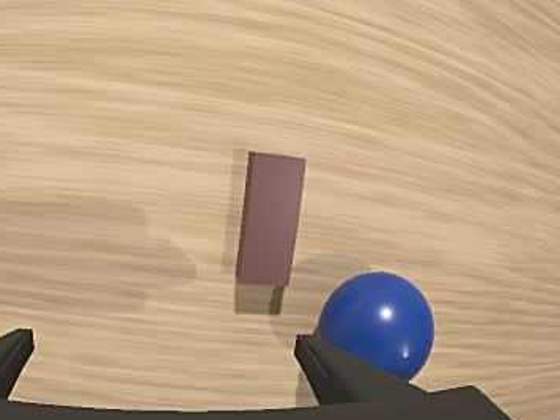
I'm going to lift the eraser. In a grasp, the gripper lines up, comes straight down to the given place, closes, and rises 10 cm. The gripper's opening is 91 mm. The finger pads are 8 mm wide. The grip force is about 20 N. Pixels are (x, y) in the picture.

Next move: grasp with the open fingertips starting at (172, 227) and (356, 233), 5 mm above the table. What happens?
It's held firmly, and lifts cleanly.
